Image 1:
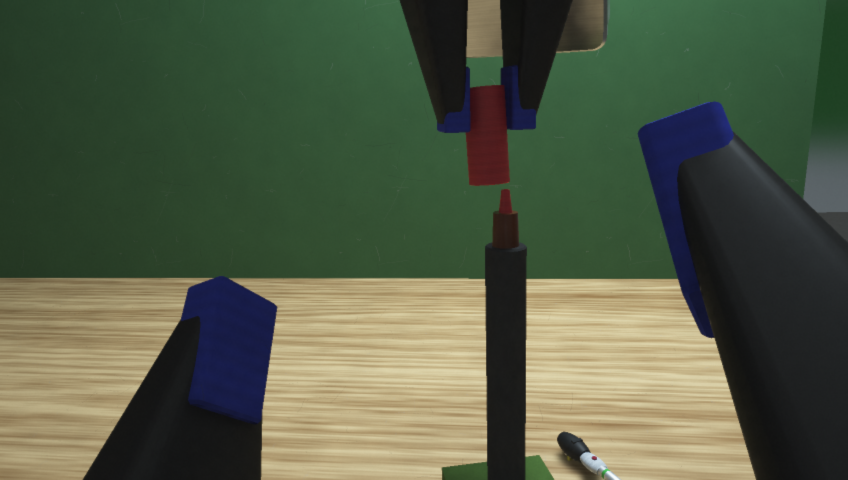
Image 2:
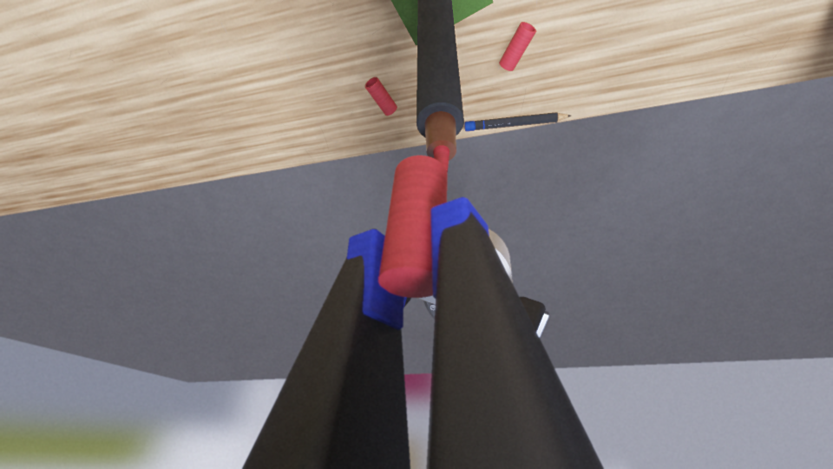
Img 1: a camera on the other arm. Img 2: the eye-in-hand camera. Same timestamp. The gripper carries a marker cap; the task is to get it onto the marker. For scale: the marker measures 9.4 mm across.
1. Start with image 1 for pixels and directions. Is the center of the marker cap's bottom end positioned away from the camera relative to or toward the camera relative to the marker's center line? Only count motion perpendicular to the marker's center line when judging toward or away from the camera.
Away
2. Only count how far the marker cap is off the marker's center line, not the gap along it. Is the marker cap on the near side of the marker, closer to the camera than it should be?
No
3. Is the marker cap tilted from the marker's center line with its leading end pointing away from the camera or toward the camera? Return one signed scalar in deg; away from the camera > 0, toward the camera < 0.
-3
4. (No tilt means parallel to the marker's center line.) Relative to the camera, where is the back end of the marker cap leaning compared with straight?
Away from the camera
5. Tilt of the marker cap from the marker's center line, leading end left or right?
Right
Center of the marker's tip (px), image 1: (505, 189)
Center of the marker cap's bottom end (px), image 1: (489, 183)
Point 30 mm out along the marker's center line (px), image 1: (505, 99)
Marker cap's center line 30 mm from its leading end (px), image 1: (483, 94)
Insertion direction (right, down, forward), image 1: [0.04, 0.97, 0.23]
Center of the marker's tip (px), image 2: (442, 171)
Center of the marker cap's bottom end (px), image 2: (421, 174)
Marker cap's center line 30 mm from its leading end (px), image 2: (412, 274)
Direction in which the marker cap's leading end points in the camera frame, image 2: [0.07, -0.82, 0.57]
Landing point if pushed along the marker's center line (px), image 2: (421, 169)
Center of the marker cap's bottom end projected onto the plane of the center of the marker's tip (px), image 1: (489, 189)
